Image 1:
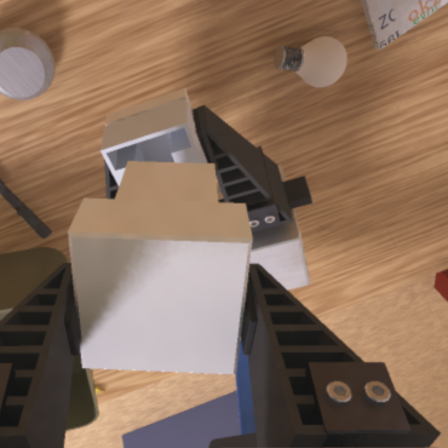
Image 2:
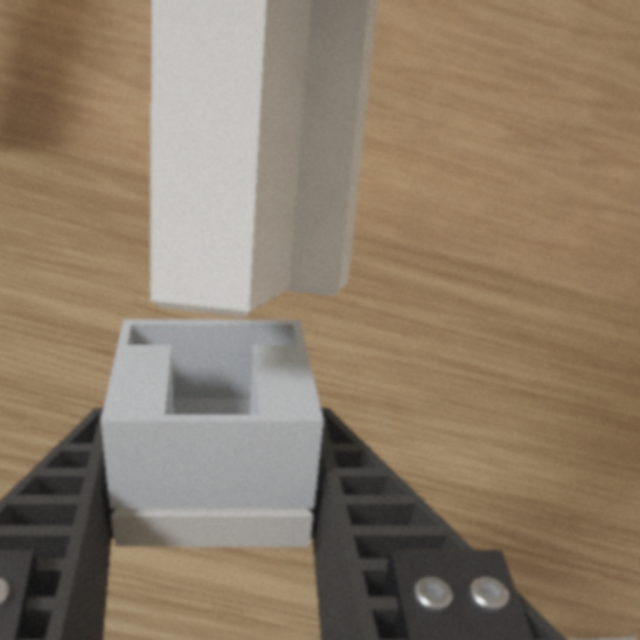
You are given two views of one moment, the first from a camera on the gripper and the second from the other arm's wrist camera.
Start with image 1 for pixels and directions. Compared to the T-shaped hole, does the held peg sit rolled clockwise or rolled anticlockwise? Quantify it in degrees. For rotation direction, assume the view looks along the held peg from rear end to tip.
Clockwise, 20°
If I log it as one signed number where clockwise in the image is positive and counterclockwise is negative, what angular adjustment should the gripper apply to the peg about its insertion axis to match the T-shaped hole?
-20°
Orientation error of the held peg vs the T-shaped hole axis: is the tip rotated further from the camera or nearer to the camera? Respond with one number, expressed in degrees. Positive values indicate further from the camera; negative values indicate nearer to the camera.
14
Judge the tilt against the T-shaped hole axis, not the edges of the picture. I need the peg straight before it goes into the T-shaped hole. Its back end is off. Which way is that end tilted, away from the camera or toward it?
Toward the camera.
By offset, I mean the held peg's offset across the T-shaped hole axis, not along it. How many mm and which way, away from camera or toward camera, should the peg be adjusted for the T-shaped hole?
2.1 mm toward the camera.
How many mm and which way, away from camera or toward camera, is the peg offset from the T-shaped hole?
2.1 mm away from the camera.
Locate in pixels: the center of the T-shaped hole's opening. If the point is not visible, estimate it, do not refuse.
(159, 173)
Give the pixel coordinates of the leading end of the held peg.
(170, 201)
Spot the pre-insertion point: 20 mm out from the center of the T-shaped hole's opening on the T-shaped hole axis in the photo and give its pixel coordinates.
(158, 202)
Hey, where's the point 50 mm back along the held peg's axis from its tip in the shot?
(163, 264)
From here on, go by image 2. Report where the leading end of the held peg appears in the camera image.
(233, 295)
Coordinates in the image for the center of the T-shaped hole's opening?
(212, 364)
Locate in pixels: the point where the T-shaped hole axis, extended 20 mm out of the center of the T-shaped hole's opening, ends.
(212, 266)
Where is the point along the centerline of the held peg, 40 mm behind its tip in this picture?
(245, 35)
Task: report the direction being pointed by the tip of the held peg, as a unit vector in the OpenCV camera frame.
[-0.04, 0.93, 0.37]
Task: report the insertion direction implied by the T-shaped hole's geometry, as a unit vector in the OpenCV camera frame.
[0.00, 0.81, 0.58]
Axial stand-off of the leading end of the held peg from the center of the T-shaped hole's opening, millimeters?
16.2 mm
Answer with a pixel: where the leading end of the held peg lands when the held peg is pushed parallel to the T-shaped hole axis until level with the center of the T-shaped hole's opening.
(231, 374)
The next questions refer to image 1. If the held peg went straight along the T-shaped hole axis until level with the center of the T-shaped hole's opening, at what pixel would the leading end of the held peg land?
(170, 178)
